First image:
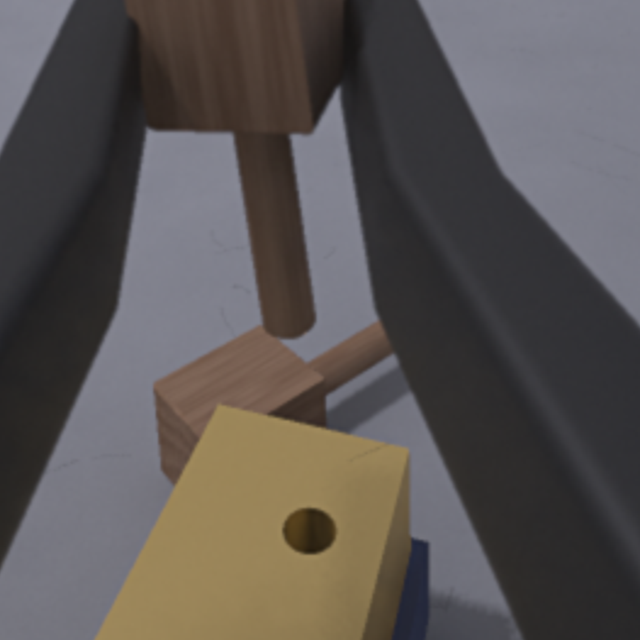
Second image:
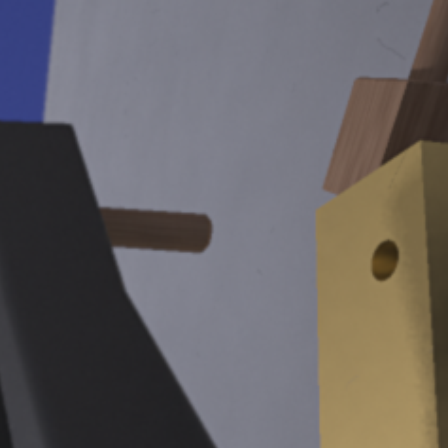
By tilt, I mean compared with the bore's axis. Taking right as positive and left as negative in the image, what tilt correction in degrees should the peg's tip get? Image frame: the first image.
-5°
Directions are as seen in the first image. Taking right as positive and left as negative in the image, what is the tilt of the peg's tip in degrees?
5°
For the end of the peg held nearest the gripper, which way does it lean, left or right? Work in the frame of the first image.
left
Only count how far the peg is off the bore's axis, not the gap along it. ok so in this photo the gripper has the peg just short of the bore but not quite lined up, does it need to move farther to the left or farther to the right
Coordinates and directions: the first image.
farther to the right
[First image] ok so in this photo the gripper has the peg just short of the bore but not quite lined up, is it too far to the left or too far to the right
too far to the left
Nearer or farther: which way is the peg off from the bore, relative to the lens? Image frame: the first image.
Farther
